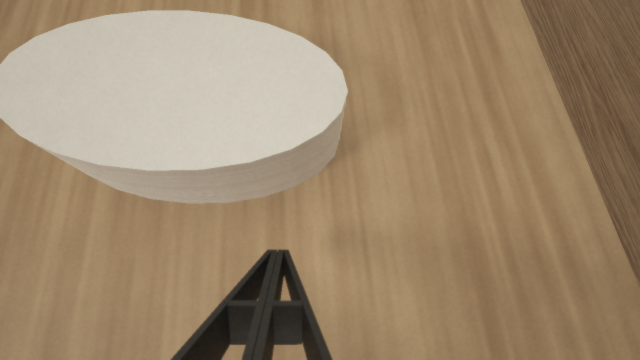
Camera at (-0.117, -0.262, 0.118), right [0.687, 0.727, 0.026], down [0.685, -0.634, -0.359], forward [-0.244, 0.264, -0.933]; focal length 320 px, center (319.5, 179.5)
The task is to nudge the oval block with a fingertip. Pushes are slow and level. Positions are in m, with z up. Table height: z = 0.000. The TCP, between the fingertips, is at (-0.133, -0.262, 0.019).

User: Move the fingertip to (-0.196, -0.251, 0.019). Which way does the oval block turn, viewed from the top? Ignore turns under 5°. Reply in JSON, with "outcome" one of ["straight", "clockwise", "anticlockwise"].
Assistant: {"outcome": "straight"}

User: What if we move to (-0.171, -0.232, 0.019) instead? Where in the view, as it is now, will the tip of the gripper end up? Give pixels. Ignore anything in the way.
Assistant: (271, 122)
